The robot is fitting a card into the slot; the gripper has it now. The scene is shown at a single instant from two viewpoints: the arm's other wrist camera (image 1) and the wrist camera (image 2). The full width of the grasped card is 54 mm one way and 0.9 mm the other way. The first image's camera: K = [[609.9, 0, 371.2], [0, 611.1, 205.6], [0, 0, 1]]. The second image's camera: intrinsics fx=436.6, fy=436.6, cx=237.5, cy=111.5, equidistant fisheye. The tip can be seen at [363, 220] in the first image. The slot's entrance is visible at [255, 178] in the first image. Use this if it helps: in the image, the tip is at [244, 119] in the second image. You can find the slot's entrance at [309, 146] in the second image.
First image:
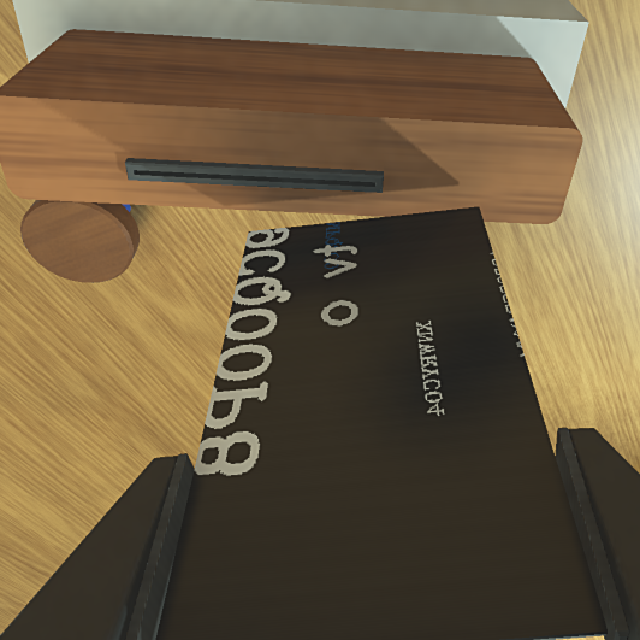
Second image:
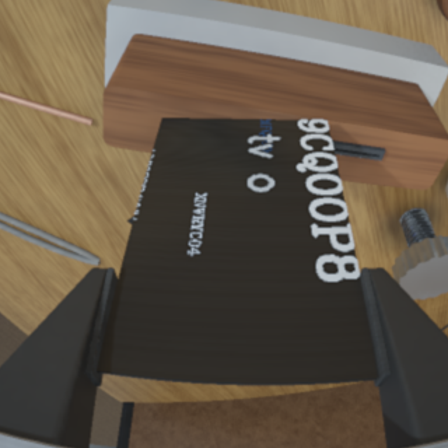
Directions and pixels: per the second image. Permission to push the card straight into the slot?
Not yet. Turn the card 10° clockwise, as seen from its rear end. Move the card 21 mm to the right and 16 mm away from the viewer. Then slide it straight in.
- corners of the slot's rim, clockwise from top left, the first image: [138, 170], [371, 182], [370, 186], [138, 175]
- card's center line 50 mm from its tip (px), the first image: [368, 398]
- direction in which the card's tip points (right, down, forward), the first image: [-0.03, -0.57, 0.82]
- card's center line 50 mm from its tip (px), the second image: [240, 241]
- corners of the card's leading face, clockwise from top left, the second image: [166, 117], [322, 119], [322, 121], [166, 119]
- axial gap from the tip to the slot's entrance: 2 mm
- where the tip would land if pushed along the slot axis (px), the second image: [244, 115]
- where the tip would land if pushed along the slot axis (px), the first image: [363, 214]
